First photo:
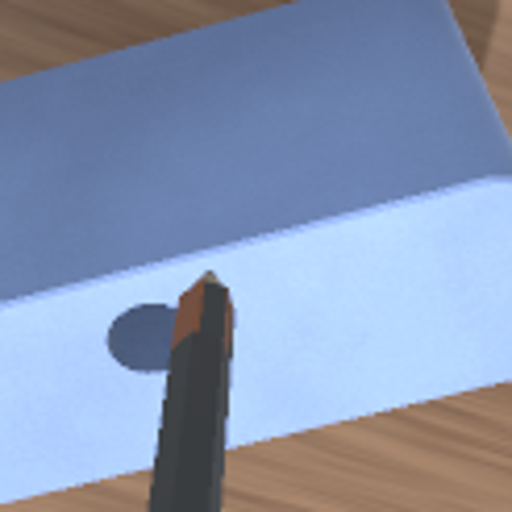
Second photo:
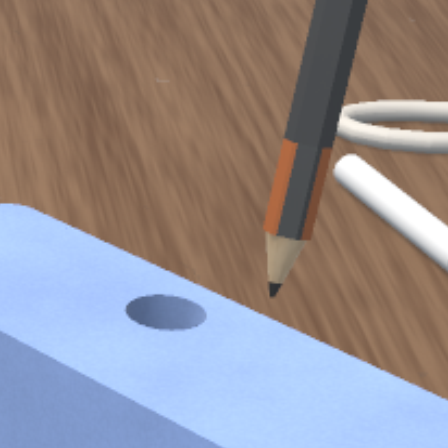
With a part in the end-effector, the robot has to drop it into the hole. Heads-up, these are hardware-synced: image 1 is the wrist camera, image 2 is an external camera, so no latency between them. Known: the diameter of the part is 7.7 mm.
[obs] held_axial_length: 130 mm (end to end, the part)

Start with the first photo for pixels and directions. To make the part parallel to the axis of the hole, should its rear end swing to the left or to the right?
right
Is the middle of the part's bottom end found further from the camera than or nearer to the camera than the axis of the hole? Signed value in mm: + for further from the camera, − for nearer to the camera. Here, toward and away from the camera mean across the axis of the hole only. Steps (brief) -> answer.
The first photo: leading end at [210, 272], hole at [151, 338]
The second photo: leading end at [271, 297], hole at [166, 312]
Let g be the gap along the axis, d the offset away from the first photo's camera, and s the offset to the right in the first photo
s ≈ 9.3 mm
In the first photo it looks -8.3 mm out along the axis: 0.65 g + 0.76 d - 0.02 s = -8.3
In the second photo it looks 4.0 mm out along the axis: 0.9 g - 0.28 d - 0.33 s = 4.0
Solving: g = 3.6 mm, d = -13.7 mm
=> -13.7
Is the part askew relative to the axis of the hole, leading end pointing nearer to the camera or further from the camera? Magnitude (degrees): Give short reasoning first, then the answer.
If it were straight, the part would be seen about 38° from end-on
It's seen about 25° from end-on
Its rear end leans 38 - 25 = 13° nearer to the camera, so its leading end points further from the camera
=> 13° further
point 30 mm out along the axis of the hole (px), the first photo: [166, 491]
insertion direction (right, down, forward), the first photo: [-0.03, -0.51, 0.86]
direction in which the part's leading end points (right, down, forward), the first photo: [0.11, -0.30, 0.95]
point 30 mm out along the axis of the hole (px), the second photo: [184, 138]
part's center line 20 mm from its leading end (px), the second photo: [300, 175]
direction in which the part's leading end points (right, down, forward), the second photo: [-0.17, 0.94, 0.28]
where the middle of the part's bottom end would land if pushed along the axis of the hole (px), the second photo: [269, 317]
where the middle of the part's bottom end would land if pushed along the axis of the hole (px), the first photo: [208, 255]
